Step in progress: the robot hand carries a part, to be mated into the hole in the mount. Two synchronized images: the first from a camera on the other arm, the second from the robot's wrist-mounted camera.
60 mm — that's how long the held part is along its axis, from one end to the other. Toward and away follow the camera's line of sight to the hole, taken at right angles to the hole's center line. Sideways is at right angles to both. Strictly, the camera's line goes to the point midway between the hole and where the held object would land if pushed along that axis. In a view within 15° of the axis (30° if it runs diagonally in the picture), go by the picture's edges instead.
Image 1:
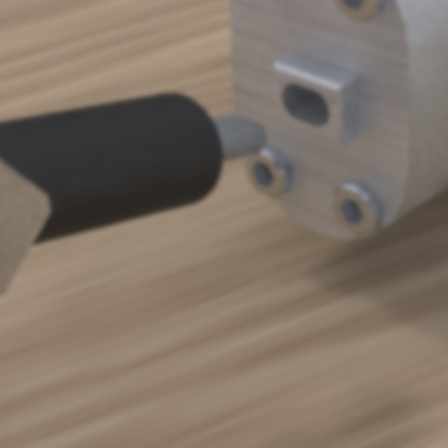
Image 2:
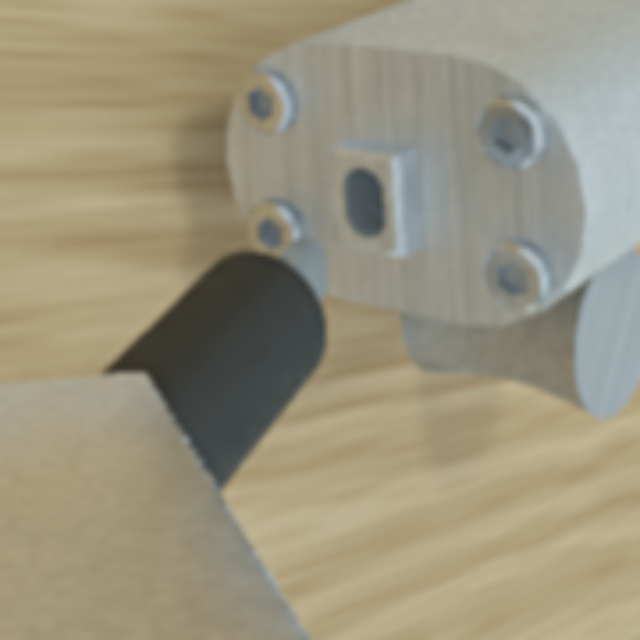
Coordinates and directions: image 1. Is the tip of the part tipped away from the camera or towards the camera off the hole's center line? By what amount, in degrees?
11.1° away

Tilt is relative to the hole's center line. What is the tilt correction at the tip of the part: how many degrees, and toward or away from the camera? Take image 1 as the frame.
11.1° toward the camera

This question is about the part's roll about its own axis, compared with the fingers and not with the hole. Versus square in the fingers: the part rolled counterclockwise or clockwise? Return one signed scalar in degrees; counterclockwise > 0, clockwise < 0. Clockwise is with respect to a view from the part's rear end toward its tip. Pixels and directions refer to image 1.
1.1

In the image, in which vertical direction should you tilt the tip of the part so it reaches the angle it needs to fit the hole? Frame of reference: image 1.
Up

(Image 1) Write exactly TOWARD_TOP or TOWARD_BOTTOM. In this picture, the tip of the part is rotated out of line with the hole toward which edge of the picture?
TOWARD_BOTTOM

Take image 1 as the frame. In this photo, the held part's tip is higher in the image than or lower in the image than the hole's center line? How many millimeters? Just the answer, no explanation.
0 mm

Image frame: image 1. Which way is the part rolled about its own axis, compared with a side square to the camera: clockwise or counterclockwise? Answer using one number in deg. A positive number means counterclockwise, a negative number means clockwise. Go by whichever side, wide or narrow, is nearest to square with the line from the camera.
-26.4

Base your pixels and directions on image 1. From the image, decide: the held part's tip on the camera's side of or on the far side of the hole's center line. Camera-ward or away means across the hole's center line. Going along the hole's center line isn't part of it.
camera's side

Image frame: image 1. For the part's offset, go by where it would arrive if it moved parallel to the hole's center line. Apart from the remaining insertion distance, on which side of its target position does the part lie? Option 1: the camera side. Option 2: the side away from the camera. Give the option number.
1
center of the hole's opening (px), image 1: [305, 105]
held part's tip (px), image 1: [247, 133]
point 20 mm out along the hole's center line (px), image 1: [162, 182]
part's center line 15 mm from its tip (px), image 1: [139, 156]
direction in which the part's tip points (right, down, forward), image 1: [0.65, -0.09, 0.76]
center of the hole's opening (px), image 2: [364, 203]
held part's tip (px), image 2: [309, 266]
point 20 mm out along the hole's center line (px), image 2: [212, 282]
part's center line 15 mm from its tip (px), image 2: [234, 349]
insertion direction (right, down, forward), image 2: [0.66, -0.22, 0.72]
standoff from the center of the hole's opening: 10 mm
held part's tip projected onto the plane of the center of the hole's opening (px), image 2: [383, 226]
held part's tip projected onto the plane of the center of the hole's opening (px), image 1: [319, 94]

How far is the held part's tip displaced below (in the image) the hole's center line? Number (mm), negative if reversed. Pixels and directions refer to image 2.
2

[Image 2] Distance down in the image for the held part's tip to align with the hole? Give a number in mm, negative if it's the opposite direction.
-2
